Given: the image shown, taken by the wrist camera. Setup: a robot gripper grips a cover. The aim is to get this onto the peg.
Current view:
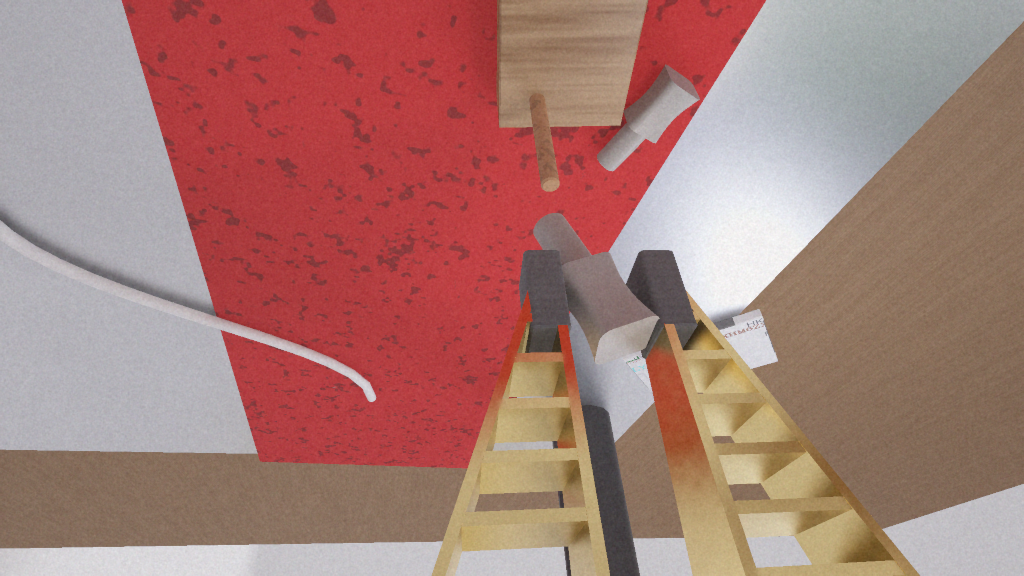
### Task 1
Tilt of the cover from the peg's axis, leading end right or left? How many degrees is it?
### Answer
left, 19 degrees
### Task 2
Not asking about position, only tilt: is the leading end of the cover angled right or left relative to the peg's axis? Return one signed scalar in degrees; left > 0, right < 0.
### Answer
19
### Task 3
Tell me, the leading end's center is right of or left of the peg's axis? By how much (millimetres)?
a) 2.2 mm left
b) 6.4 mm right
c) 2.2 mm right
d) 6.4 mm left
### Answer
a
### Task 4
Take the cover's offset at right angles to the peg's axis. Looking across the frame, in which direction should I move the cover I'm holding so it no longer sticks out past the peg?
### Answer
To the right.
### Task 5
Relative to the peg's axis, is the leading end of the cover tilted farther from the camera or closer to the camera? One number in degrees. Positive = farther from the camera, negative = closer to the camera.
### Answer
1
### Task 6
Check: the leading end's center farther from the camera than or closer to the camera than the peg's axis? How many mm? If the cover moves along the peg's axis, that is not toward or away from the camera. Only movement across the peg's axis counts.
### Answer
farther, 3.2 mm
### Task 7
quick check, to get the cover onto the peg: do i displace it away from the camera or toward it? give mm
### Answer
toward the camera, 3.2 mm
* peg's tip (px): (550, 185)
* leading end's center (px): (549, 226)
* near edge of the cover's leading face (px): (546, 213)
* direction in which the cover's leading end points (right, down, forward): [-0.37, -0.69, 0.62]
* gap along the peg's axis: 13.0 mm
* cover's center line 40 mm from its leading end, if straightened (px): (566, 348)
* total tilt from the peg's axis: 19 degrees
